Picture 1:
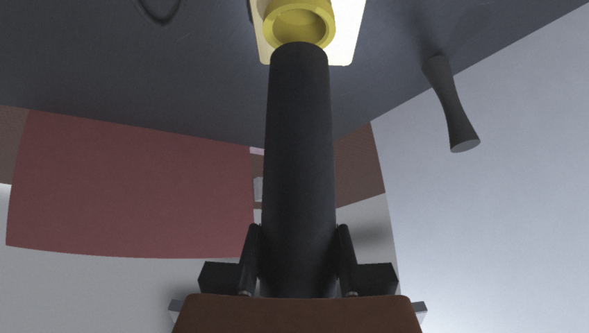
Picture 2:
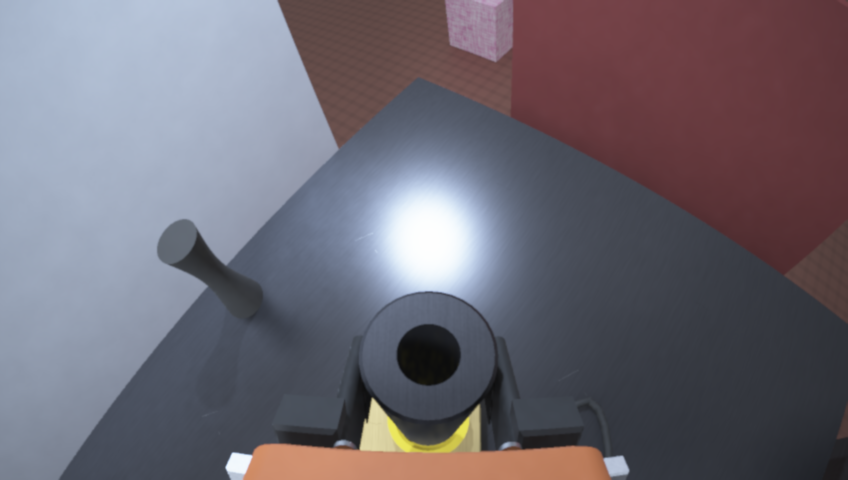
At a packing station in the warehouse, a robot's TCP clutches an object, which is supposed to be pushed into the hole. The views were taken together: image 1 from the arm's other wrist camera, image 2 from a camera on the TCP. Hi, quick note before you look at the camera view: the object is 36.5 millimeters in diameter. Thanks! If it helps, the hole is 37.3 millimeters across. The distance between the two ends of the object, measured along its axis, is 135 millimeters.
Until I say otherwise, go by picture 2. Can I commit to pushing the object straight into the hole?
Yes. It's lined up and straight, so push it straight in.
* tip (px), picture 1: (299, 61)
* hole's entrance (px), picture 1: (299, 31)
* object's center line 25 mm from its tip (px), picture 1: (299, 93)
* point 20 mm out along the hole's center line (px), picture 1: (299, 52)
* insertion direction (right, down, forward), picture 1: [0.01, -0.94, 0.33]
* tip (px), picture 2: (428, 413)
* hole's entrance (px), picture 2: (428, 418)
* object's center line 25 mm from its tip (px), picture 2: (428, 408)
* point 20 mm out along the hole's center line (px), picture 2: (428, 414)
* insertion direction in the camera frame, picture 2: [0.01, 0.47, 0.88]
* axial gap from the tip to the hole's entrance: 28.3 mm
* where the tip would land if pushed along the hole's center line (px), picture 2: (428, 418)
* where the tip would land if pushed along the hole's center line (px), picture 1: (299, 31)
